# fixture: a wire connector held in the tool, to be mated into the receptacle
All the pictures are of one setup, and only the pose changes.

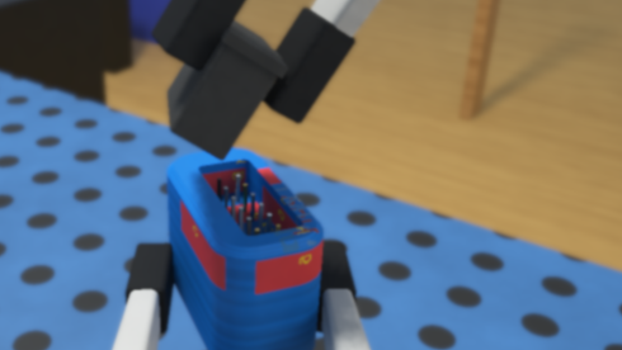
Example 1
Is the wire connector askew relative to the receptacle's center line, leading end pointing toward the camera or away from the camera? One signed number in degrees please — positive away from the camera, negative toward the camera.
-11
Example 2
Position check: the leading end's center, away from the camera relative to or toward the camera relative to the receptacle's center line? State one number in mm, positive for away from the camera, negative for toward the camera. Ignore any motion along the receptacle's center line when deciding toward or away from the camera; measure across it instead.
0
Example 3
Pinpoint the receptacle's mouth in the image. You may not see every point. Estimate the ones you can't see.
[247, 194]
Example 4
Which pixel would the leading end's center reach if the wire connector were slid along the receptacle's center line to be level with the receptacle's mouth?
[193, 194]
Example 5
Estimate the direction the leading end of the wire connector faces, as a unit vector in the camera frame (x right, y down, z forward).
[-0.53, 0.82, 0.21]

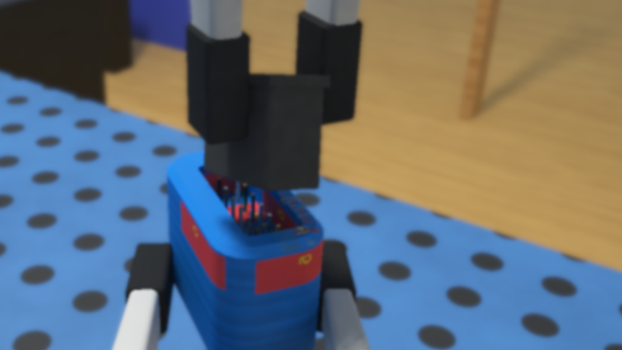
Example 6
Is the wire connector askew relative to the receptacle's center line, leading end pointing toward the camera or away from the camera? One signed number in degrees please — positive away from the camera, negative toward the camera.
-21
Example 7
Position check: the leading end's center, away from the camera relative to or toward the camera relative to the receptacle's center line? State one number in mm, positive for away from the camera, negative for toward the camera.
-5
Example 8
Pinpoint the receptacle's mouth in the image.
[247, 194]
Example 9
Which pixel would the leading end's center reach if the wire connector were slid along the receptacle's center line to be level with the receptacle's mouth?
[256, 207]
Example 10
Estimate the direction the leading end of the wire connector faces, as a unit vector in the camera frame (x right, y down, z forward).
[-0.03, 0.99, 0.10]
